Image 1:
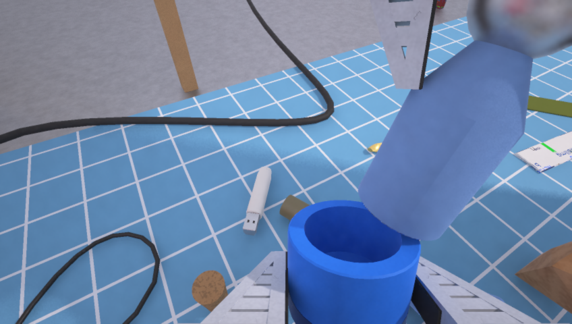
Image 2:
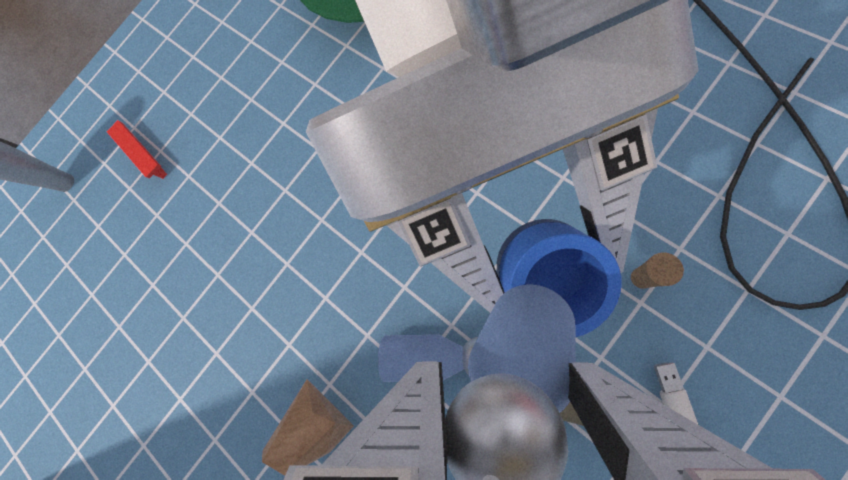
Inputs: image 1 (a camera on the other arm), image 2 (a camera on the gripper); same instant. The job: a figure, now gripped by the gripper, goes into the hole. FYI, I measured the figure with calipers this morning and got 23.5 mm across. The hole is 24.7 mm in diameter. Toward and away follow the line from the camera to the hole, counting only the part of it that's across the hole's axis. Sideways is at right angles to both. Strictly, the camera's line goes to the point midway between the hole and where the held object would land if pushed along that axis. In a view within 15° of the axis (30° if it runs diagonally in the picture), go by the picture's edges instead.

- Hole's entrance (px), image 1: [351, 229]
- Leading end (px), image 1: [398, 208]
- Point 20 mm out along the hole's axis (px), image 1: [358, 157]
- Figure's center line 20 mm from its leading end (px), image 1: [440, 144]
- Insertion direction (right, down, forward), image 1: [0.00, 0.94, 0.34]
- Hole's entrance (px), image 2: [565, 288]
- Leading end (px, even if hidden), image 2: [532, 322]
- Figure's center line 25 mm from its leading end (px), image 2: [521, 364]
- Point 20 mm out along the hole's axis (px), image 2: [593, 317]
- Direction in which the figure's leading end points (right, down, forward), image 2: [0.34, -0.20, 0.92]
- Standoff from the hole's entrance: 4.2 mm
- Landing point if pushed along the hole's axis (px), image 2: [528, 316]
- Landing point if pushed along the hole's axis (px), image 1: [396, 221]
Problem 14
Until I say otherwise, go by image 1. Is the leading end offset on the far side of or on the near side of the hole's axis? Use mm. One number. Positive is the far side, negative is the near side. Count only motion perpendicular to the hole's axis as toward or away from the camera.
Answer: 8.4
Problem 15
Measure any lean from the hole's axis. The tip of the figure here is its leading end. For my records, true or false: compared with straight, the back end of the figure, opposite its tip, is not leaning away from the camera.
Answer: True
